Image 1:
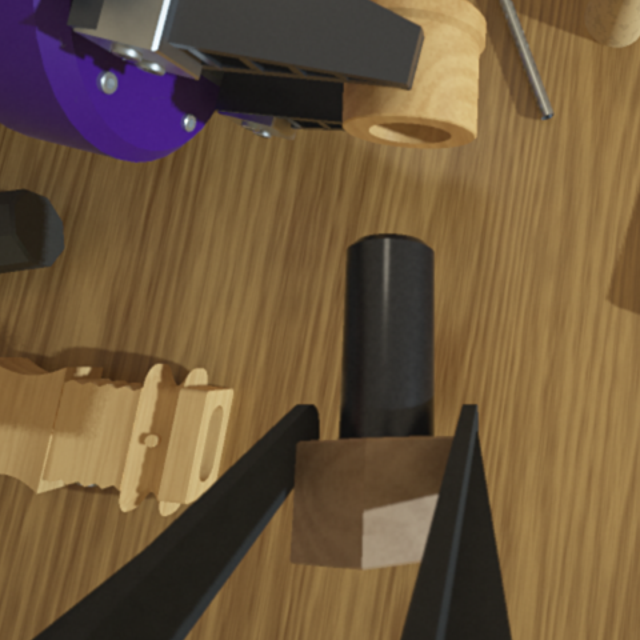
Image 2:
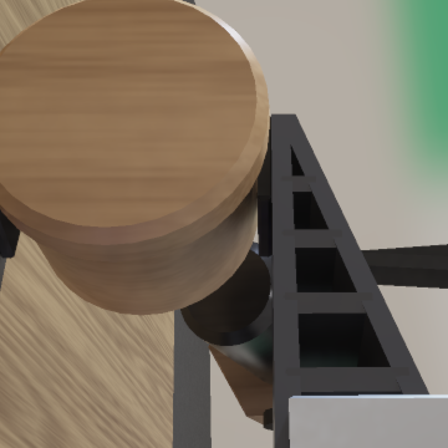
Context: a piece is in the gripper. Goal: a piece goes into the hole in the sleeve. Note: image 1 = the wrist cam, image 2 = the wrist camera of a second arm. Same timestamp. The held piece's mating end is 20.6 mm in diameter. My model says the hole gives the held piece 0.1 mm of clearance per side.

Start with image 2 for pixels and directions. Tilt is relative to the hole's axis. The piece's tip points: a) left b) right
a
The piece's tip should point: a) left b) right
b
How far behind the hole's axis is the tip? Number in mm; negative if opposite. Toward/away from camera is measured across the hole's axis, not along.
-4.1
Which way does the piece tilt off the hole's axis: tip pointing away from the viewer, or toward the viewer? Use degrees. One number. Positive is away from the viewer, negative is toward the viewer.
0
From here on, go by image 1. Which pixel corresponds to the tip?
[391, 245]
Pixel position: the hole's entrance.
[410, 133]
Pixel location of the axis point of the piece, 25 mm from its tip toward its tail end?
[389, 349]
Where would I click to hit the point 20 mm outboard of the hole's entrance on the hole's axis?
[408, 211]
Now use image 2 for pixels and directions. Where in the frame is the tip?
[227, 287]
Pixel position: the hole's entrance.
[150, 210]
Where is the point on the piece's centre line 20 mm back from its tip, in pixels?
[256, 314]
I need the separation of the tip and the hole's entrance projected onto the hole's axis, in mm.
29.4
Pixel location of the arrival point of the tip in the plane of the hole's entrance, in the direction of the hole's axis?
[219, 220]
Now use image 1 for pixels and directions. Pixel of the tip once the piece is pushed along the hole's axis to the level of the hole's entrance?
[395, 122]
